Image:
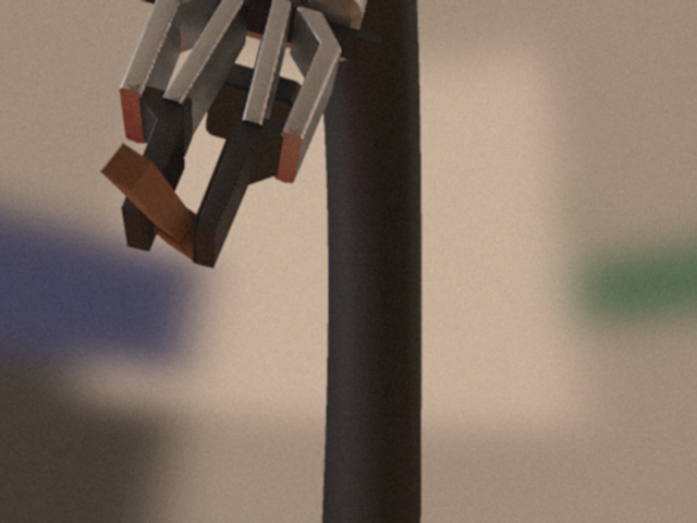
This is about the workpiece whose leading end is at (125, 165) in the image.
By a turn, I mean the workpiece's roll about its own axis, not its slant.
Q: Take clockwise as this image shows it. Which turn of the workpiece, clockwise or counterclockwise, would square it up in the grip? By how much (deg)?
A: counterclockwise, 19.8°
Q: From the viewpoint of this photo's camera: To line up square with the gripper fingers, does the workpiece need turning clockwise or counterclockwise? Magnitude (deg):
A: counterclockwise, 19.8°
